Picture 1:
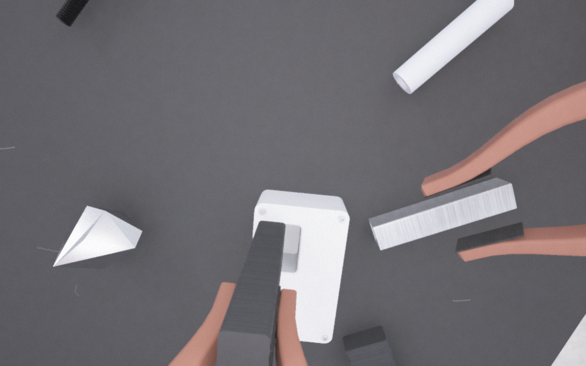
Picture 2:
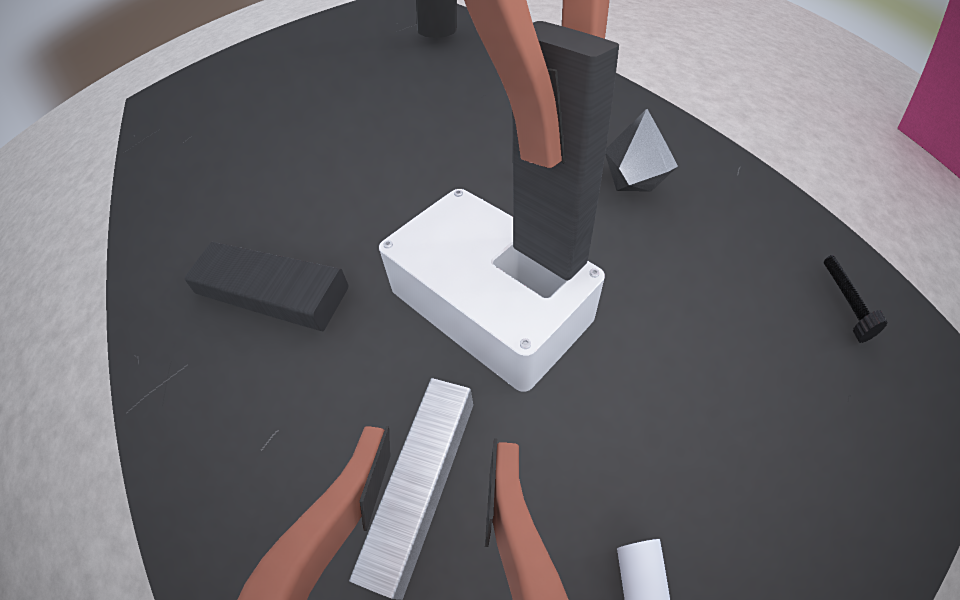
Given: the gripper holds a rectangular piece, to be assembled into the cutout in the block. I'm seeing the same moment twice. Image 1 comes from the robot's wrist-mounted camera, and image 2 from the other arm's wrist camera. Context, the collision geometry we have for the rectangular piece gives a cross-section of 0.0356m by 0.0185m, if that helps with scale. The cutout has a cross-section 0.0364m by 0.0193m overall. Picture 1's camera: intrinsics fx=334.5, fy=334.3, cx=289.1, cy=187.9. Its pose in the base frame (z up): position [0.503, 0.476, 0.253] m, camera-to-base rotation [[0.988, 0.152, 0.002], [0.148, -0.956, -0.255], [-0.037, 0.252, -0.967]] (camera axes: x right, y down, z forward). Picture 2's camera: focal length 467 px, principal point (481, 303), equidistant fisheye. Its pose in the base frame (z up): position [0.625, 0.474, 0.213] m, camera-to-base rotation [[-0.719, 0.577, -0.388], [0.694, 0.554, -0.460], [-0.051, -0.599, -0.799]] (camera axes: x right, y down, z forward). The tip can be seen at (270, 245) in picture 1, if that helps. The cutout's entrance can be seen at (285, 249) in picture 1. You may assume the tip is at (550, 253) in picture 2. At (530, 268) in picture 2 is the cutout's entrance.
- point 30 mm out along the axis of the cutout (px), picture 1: (283, 270)
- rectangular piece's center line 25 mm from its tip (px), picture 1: (266, 262)
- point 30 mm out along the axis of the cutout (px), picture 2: (532, 224)
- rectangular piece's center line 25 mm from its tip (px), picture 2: (553, 216)
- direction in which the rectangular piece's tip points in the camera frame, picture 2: [0.05, 0.60, 0.80]
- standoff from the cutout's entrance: 5.3 mm
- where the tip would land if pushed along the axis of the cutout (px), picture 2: (549, 260)
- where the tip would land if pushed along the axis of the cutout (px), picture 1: (270, 242)
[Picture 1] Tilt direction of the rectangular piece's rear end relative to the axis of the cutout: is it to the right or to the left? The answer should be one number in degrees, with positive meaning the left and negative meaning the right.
0.0
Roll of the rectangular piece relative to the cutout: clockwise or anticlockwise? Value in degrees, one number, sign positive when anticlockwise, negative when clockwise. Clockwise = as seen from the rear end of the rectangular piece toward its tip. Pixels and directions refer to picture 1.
0.0
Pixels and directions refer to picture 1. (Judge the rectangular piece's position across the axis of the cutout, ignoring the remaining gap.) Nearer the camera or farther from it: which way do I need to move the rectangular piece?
Farther from it.
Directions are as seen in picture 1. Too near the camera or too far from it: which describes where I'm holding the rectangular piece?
Too near the camera.
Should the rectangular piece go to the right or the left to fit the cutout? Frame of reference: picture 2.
It should go to the left.
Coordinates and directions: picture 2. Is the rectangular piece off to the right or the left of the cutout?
It's off to the right.
